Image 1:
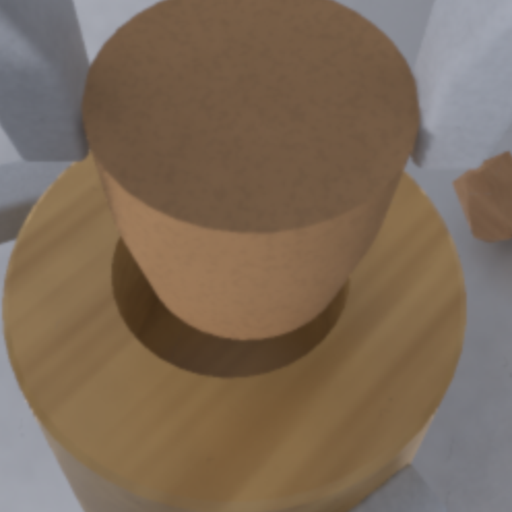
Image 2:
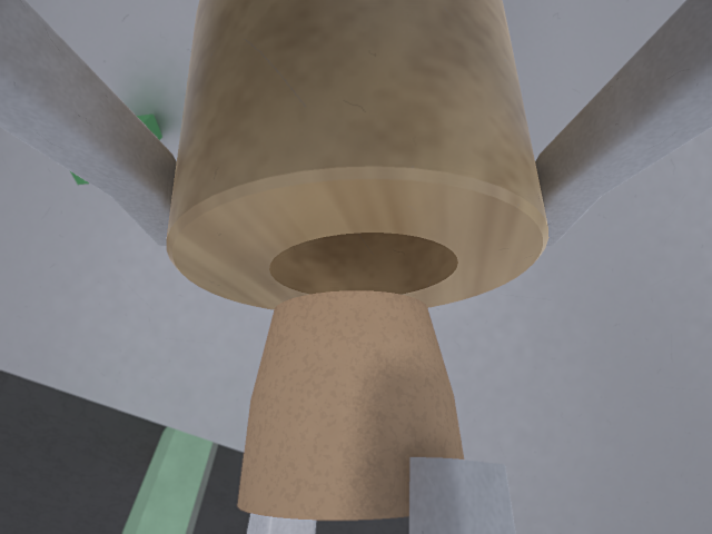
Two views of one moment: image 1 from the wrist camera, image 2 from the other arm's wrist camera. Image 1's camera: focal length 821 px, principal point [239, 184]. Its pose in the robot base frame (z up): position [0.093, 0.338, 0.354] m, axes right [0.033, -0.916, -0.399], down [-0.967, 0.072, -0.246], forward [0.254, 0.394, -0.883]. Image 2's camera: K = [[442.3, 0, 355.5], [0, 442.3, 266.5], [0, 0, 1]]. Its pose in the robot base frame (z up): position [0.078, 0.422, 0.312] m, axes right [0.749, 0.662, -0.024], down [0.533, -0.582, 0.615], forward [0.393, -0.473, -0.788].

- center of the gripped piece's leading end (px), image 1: [245, 246]
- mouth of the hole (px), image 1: [231, 265]
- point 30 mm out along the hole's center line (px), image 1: [229, 121]
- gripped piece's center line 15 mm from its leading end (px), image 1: [248, 176]
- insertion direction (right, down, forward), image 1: [0.00, 0.61, 0.80]
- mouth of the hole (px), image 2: [363, 271]
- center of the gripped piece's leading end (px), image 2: [350, 313]
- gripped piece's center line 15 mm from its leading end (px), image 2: [352, 402]
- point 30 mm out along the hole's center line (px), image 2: [370, 453]
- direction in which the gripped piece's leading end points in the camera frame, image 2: [-0.02, -0.94, 0.34]
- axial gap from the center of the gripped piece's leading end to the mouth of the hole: 0.007 m
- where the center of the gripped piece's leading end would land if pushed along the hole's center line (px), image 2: [349, 273]
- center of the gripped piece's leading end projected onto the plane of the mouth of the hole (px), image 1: [245, 275]
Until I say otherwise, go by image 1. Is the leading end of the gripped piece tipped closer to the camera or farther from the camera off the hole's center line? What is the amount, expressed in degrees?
0°
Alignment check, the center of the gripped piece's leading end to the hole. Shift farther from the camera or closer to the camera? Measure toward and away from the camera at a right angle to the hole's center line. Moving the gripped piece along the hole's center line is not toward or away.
farther
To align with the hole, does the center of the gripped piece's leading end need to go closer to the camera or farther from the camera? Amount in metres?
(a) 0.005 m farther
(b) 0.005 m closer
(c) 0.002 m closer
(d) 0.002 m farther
d
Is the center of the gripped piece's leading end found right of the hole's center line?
yes
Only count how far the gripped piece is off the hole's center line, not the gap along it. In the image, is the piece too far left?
No
